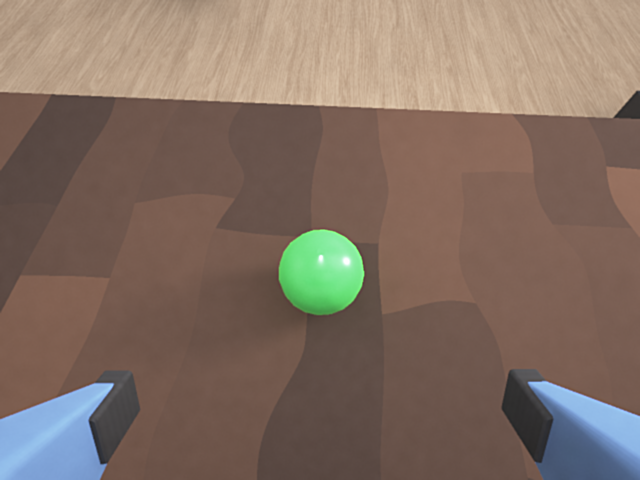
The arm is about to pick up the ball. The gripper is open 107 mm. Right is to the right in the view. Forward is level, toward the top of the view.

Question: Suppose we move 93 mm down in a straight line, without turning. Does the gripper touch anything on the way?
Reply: Yes.
